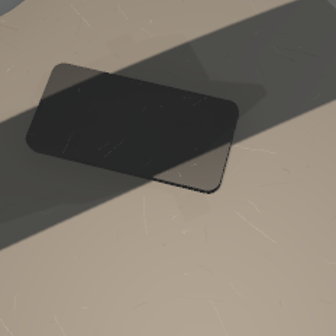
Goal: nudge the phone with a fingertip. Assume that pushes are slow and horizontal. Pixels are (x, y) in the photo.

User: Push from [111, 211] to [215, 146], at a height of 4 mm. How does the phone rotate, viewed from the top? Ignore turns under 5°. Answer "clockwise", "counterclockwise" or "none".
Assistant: counterclockwise
